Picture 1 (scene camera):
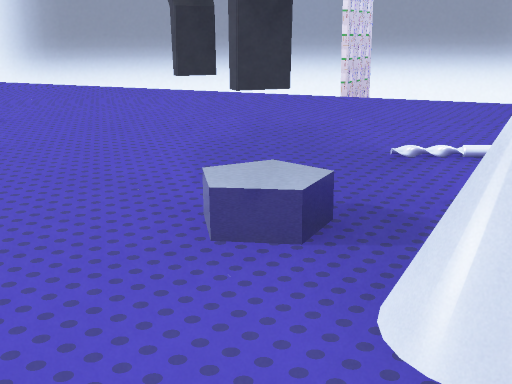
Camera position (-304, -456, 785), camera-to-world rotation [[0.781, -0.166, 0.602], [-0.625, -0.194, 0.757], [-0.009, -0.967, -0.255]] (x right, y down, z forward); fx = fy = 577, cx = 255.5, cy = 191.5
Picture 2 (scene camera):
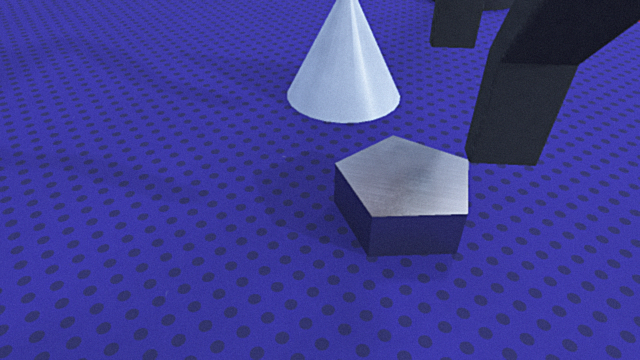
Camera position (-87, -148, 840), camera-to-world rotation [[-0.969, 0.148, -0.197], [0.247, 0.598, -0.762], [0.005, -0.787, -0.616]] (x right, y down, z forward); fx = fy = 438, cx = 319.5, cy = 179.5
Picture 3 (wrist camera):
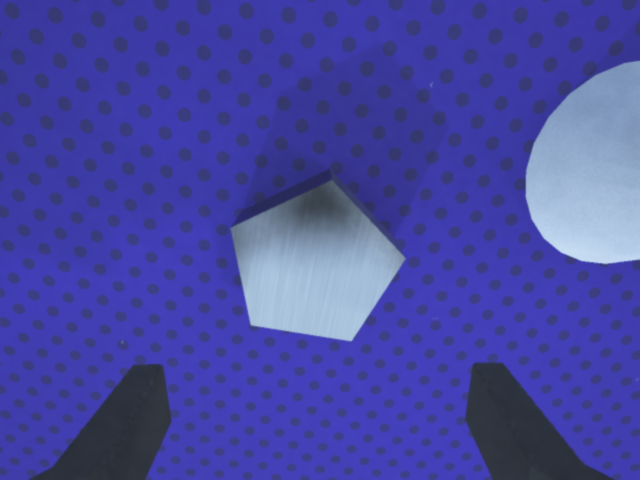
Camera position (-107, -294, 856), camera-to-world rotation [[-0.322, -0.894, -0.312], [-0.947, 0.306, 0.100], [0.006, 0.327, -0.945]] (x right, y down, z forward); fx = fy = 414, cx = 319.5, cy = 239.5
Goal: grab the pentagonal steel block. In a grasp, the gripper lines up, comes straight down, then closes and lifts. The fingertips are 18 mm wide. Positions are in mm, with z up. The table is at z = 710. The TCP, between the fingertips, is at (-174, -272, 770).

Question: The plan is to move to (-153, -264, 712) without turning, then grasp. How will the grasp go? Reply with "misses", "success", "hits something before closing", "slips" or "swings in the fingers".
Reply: hits something before closing
